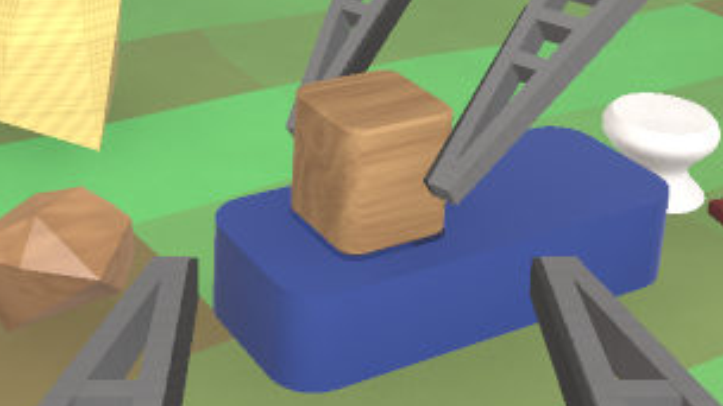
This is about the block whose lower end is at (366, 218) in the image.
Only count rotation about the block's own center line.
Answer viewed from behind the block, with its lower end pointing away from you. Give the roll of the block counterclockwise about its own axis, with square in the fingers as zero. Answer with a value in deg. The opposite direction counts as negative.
-21
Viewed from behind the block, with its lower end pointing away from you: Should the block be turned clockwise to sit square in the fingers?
No
